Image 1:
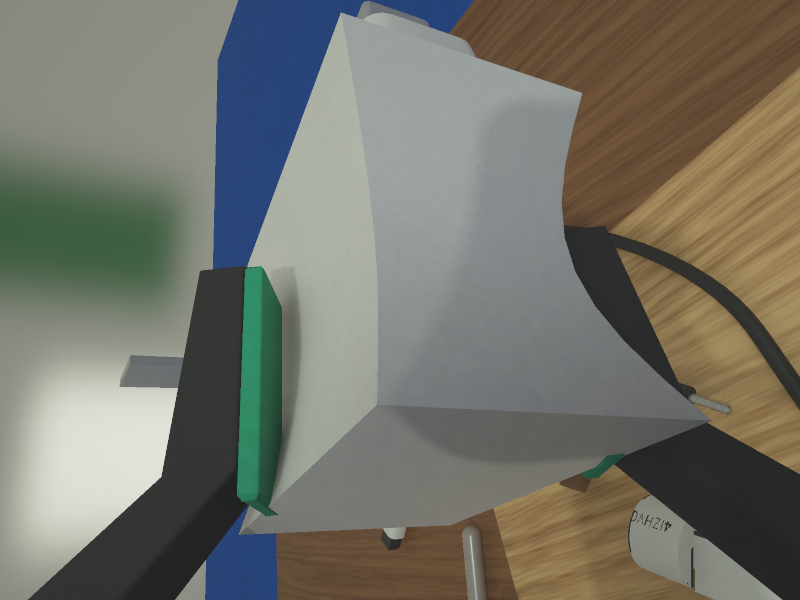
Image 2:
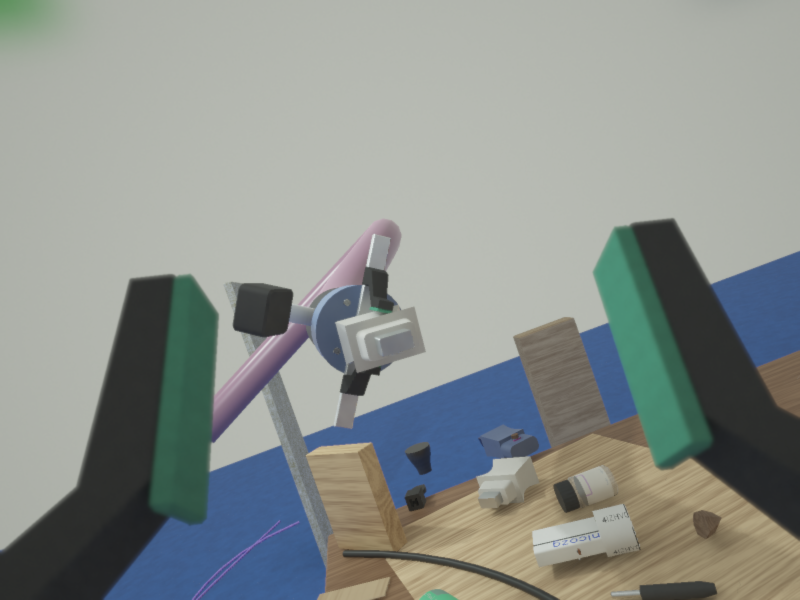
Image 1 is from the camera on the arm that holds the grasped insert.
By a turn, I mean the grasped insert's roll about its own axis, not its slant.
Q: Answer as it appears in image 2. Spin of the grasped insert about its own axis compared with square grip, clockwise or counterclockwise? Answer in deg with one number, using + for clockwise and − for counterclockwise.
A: -26

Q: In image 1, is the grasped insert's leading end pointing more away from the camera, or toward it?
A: away
